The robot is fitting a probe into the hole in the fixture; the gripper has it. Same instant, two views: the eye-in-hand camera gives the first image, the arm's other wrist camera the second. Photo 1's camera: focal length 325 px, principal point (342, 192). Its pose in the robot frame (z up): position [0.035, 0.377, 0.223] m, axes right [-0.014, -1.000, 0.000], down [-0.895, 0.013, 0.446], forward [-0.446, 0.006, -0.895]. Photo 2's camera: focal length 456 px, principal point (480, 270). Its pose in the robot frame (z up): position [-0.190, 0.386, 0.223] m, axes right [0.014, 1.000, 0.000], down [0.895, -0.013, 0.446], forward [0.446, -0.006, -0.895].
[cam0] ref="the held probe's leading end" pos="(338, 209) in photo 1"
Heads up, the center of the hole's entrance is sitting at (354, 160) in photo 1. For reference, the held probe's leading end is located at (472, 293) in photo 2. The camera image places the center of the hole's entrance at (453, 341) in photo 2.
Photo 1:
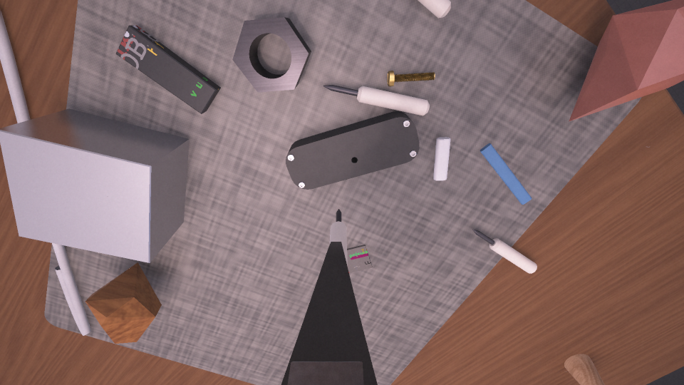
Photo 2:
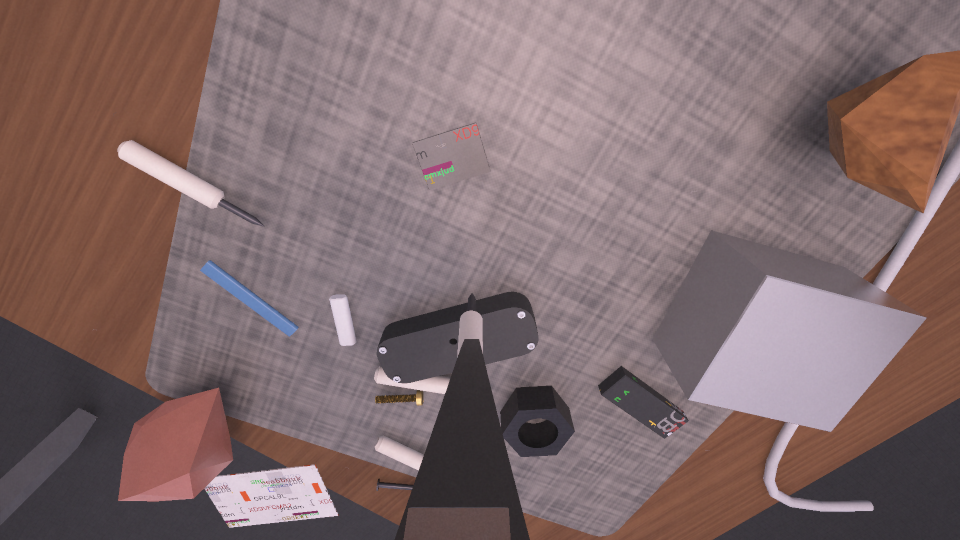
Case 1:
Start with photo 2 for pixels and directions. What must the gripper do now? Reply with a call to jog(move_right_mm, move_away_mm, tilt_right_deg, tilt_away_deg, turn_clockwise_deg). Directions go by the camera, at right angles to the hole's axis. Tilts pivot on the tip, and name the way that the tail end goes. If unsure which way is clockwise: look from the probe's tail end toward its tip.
jog(-8.2, 34.8, 0, 0, 0)
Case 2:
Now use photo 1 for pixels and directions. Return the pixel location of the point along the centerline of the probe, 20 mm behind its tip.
(338, 224)
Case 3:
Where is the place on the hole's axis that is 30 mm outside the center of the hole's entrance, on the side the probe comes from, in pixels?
(356, 178)
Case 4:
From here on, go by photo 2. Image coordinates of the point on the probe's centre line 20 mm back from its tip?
(471, 314)
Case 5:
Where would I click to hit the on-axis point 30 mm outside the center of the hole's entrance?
(450, 377)
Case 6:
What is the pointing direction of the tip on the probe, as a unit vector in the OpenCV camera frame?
[0.00, -0.45, 0.89]
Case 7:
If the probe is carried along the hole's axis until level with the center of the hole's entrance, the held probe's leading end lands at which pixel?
(472, 287)
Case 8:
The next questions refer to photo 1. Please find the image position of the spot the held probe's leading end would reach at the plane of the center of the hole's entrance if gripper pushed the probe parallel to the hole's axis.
(338, 204)
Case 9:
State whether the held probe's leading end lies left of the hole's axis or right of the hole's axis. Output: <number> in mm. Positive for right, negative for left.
-11.8
